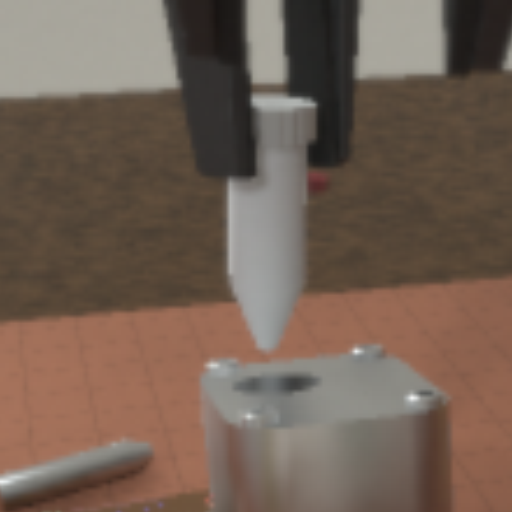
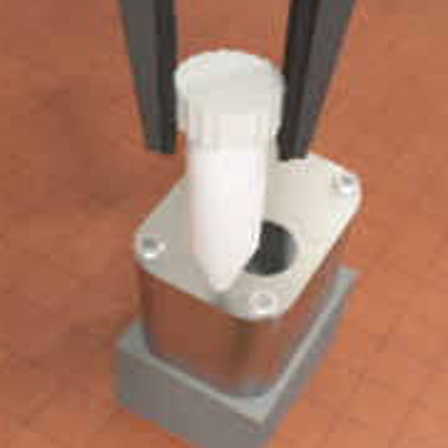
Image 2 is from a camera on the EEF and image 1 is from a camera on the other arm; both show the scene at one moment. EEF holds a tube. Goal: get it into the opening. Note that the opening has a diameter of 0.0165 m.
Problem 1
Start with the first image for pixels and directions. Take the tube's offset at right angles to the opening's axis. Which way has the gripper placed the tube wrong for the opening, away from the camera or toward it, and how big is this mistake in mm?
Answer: Away from the camera, 16.9 mm.

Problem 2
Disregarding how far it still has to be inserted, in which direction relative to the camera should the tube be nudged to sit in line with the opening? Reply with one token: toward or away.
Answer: toward

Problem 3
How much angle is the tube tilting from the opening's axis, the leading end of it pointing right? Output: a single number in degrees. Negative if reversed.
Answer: -4

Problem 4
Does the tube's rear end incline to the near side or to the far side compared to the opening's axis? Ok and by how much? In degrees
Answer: 5 degrees to the near side
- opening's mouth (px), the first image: [276, 383]
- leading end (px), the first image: [267, 347]
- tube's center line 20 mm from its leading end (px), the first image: [267, 246]
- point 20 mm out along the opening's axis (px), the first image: [268, 276]
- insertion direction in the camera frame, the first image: [0.05, 0.93, 0.36]
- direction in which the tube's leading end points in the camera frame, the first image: [-0.04, 0.90, 0.43]
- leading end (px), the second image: [220, 284]
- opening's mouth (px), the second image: [262, 247]
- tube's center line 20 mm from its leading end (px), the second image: [223, 210]
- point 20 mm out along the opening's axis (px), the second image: [270, 181]
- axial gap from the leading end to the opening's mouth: 3.5 mm
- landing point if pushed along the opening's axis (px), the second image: [219, 294]
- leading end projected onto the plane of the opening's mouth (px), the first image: [268, 365]

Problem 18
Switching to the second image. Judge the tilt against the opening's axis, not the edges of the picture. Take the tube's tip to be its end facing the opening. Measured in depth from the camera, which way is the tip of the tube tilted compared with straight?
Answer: Toward the camera

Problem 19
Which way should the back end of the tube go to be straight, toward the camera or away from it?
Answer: Toward the camera, by 7°.
